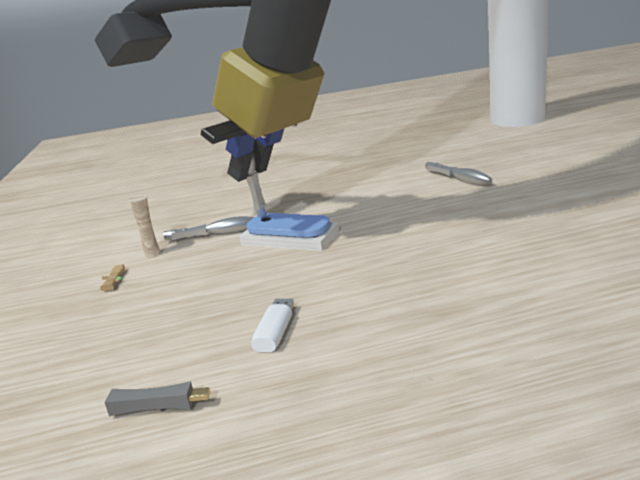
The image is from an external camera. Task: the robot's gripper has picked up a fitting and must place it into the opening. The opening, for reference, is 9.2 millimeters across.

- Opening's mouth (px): (266, 219)
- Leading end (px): (262, 215)
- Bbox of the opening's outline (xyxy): [260, 217, 271, 221]
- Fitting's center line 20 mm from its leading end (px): (256, 192)
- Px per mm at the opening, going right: 1.2
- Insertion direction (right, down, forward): [0.12, 0.91, 0.40]
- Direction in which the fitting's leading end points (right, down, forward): [0.20, 0.89, 0.40]
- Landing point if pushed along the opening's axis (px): (262, 218)
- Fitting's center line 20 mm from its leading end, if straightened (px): (258, 192)
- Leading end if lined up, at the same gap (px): (265, 216)

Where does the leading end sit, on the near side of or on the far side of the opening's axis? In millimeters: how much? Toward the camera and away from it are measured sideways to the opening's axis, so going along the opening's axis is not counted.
Hard to tell from this view: probably between 4.0 mm to the near side and 6.0 mm to the far side. A closer look or another angle would help.

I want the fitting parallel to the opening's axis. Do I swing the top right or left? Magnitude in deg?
Right, 5°

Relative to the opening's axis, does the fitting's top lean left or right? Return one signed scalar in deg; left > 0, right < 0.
5
